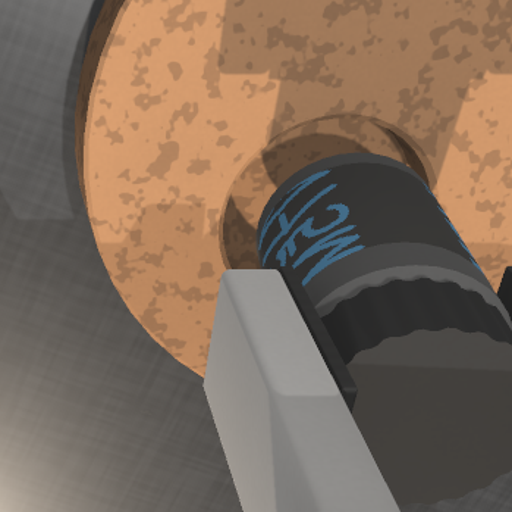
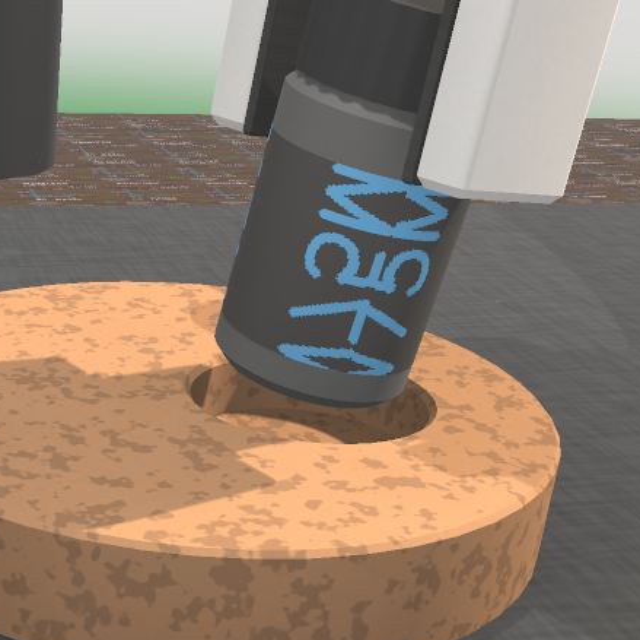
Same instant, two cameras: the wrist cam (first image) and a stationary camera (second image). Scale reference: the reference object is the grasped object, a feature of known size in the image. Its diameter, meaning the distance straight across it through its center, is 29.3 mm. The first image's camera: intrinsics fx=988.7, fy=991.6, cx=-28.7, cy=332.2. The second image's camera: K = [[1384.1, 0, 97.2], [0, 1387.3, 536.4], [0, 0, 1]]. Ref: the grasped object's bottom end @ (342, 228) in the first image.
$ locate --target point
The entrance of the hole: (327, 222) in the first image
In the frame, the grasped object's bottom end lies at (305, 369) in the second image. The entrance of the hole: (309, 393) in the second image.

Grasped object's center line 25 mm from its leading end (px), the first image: (374, 303)
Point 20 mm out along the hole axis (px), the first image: (369, 266)
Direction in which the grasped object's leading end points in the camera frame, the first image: [0.12, -0.54, 0.83]
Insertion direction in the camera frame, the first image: [0.00, -0.45, 0.90]
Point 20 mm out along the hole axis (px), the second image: (327, 263)
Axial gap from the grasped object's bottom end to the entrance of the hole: 3.2 mm
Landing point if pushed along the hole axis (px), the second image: (302, 389)
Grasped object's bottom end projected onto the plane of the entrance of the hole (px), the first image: (336, 222)
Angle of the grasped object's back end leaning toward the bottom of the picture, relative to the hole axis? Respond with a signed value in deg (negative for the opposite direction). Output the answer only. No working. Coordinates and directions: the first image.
6.2
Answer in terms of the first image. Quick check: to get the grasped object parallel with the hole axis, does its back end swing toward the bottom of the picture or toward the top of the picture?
Up
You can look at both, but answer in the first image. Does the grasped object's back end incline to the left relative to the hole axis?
Yes
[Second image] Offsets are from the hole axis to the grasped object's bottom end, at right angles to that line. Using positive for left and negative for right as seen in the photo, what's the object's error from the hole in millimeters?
+1.1 mm
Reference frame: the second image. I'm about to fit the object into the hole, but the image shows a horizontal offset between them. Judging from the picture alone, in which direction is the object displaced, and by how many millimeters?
Left, 1.1 mm.
